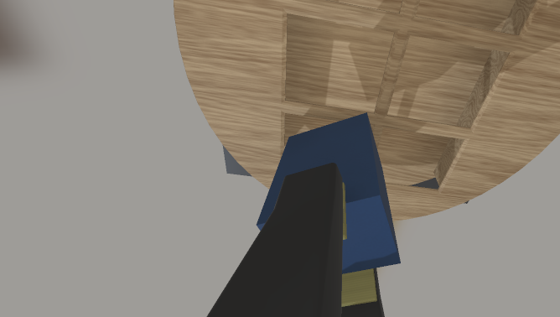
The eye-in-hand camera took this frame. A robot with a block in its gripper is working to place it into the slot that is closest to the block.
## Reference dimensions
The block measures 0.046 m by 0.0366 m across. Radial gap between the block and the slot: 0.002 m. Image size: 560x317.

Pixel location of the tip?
(337, 152)
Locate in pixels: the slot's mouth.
(324, 150)
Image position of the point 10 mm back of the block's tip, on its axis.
(336, 161)
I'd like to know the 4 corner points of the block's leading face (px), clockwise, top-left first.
(288, 136), (367, 112), (382, 167), (312, 186)
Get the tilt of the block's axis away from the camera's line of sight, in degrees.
29
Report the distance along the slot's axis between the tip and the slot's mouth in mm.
8 mm
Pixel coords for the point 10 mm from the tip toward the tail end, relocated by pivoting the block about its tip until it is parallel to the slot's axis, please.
(336, 162)
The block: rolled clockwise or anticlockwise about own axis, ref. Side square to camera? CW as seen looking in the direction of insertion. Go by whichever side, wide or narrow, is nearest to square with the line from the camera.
anticlockwise
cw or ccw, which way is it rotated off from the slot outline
ccw
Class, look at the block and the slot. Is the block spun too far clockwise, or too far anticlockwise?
anticlockwise
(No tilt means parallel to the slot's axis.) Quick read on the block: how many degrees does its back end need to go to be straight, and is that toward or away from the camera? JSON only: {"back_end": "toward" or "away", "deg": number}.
{"back_end": "away", "deg": 4}
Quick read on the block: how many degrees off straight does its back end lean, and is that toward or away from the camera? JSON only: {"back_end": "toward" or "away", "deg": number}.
{"back_end": "toward", "deg": 4}
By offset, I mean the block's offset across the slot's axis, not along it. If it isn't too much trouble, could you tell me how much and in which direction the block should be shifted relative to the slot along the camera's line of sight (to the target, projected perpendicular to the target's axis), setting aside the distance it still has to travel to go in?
4 mm away from the camera
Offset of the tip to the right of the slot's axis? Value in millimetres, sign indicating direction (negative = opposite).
+8
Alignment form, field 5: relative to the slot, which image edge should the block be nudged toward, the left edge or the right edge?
Left edge
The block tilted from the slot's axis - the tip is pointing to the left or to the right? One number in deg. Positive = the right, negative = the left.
+1
